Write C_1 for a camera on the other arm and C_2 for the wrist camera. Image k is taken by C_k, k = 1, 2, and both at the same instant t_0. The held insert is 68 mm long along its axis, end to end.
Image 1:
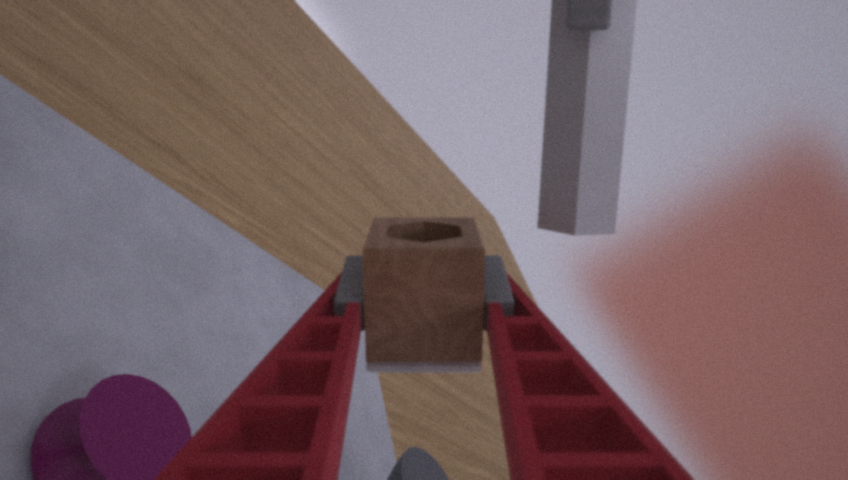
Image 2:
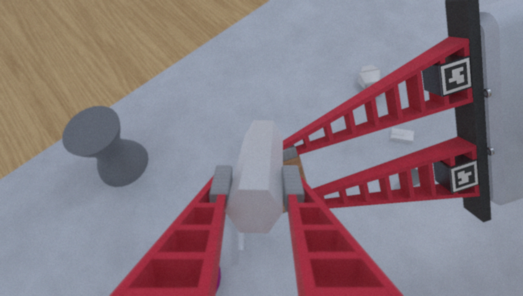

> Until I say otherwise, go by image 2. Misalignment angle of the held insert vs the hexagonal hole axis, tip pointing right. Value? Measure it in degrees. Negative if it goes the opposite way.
2

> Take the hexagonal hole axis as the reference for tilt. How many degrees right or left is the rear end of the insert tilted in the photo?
2° left.

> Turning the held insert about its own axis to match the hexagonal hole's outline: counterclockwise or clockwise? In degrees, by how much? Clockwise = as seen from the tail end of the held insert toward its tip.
counterclockwise, 16°

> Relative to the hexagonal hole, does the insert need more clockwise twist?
No.

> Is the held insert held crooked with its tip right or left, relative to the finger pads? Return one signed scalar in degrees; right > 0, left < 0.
4

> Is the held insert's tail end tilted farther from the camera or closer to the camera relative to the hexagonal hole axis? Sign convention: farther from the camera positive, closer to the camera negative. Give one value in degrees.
-1

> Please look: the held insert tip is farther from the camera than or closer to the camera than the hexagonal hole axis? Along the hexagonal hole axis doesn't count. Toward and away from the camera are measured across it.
closer

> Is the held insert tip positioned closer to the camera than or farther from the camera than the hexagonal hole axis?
closer
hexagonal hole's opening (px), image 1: (424, 231)
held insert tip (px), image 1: (576, 226)
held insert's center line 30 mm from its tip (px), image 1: (587, 84)
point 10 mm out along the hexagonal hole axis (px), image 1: (424, 185)
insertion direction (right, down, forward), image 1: [0.00, 0.96, 0.27]
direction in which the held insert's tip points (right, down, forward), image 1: [-0.02, 0.97, 0.23]
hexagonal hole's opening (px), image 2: (281, 192)
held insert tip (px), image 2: (263, 136)
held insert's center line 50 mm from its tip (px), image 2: (257, 184)
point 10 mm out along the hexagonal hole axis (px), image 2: (282, 202)
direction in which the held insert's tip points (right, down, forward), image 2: [0.05, -0.38, 0.92]
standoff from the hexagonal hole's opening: 1 mm
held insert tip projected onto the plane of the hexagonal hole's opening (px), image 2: (263, 135)
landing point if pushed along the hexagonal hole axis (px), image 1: (576, 230)
